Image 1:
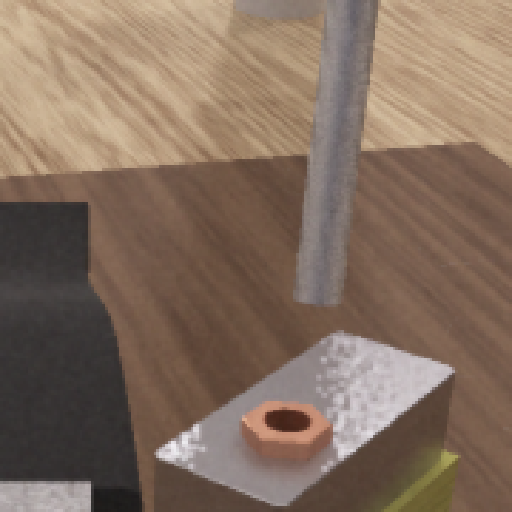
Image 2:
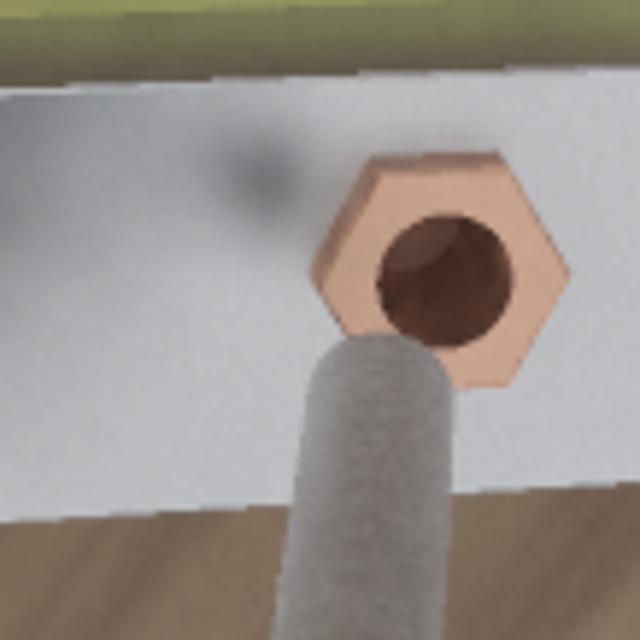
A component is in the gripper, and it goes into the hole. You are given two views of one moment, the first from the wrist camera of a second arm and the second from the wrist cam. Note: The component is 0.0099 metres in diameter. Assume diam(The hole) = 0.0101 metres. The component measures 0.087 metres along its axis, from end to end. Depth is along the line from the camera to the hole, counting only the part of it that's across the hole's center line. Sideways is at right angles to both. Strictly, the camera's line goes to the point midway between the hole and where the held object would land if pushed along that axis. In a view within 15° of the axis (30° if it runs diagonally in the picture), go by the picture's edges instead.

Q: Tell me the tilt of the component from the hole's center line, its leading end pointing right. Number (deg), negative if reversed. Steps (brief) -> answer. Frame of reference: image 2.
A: Leading end at (381, 401)
30 mm back along its center line: (360, 608)
If it were straight, that would be at (461, 562)
The difference has a component of 110.4 px left
At about 16.99 px/mm, that's 110.4 / 16.99 = 6.5 mm
Its tail end leans asin(6.5 / 30) = 13° that way, so its leading end points right
=> 13
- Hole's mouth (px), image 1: (287, 420)
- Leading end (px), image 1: (317, 300)
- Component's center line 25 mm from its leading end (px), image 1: (332, 174)
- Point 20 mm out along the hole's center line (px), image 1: (295, 333)
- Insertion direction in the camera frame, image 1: [-0.02, 0.84, 0.55]
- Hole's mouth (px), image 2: (445, 282)
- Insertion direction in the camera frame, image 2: [-0.20, -0.47, 0.86]
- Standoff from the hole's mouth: 24.0 mm
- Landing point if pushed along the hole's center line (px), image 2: (329, 297)
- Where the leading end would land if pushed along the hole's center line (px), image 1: (306, 404)
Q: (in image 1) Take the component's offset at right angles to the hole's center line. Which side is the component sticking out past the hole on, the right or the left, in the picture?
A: right
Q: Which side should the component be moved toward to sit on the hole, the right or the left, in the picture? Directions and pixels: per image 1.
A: left
